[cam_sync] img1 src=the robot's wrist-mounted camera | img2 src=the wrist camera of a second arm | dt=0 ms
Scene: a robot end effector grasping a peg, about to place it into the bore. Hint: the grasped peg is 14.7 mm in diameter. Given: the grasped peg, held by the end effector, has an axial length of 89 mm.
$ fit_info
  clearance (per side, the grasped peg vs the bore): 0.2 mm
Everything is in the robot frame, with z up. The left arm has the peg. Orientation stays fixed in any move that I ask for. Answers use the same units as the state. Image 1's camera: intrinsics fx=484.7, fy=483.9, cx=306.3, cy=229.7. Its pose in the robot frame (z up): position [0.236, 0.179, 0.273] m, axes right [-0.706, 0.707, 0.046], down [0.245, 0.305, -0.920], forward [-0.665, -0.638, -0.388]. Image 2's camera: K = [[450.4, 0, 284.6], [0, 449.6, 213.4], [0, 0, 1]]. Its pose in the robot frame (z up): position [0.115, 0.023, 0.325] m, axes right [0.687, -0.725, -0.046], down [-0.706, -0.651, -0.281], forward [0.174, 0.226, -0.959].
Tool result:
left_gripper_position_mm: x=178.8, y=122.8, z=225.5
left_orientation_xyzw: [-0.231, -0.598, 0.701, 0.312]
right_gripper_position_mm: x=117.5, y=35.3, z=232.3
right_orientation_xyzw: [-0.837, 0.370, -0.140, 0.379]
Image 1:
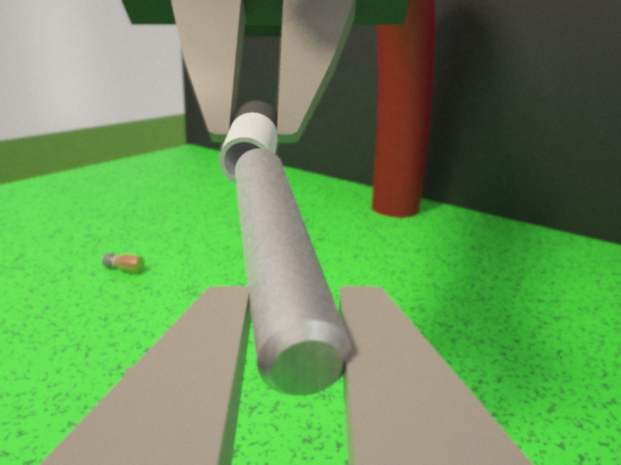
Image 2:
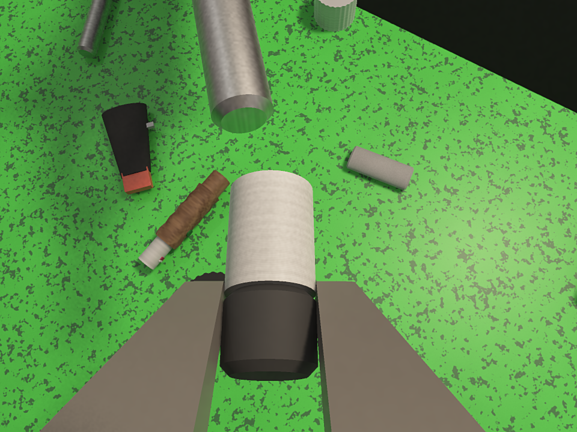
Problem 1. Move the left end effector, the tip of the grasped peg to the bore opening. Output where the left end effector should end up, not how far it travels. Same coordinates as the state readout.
x=171.1, y=106.7, z=223.1
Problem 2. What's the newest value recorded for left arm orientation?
[-0.231, -0.598, 0.701, 0.312]
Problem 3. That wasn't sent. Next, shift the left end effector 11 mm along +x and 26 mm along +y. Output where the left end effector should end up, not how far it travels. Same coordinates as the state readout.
x=189.8, y=148.8, z=225.5
